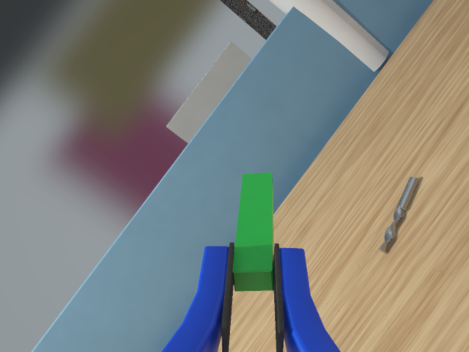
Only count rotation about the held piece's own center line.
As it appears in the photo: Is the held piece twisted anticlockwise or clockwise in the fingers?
anticlockwise
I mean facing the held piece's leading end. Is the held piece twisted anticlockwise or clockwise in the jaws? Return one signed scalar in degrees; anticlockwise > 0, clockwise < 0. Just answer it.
-5.4
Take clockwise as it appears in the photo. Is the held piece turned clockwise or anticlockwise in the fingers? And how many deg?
anticlockwise, 5.4°
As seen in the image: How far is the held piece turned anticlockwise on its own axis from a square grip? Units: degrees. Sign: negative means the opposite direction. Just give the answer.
+5.4
